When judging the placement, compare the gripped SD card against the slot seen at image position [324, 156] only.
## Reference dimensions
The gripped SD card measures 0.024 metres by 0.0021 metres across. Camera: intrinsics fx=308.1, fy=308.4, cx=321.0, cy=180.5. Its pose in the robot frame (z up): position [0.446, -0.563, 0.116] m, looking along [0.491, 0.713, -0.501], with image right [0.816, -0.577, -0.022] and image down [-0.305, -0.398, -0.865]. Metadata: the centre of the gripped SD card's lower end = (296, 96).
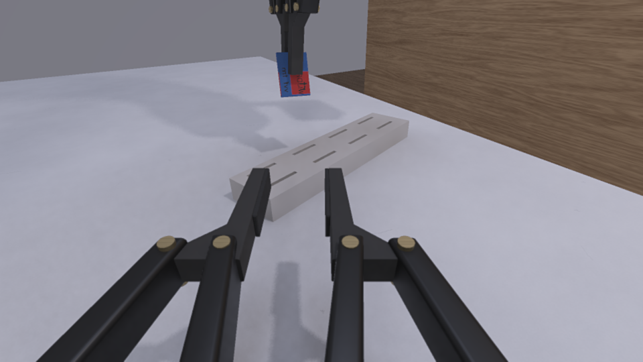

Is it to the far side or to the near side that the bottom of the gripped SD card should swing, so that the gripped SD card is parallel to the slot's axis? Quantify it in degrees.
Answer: 17 degrees to the far side

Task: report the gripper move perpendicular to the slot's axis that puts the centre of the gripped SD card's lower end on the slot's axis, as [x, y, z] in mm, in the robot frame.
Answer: [-0.3, -37.7, 0.0]

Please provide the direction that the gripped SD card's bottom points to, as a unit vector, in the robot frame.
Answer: [-0.11, -0.28, -0.95]

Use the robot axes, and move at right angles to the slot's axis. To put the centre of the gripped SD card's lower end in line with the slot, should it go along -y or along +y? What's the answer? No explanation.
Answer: -y

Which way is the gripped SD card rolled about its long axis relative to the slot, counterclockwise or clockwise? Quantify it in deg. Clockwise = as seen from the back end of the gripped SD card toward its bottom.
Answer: 22 degrees clockwise

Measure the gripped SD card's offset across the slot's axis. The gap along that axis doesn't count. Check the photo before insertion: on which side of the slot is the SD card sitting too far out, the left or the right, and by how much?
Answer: The left, 20.0 mm

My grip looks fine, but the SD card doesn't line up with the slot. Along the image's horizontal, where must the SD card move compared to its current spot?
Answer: To the right of it.

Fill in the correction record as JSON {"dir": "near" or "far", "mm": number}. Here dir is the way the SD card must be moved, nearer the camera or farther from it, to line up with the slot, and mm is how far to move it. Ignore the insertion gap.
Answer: {"dir": "near", "mm": 31.9}

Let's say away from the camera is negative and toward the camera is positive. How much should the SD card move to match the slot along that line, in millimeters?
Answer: +31.9 mm
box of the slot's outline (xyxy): [312, 150, 336, 163]
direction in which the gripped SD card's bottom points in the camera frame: [0.09, 0.97, 0.22]
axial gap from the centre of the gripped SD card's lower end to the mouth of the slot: 37.1 mm
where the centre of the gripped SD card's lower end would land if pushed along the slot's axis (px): (298, 141)
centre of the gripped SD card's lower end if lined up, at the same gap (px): (324, 107)
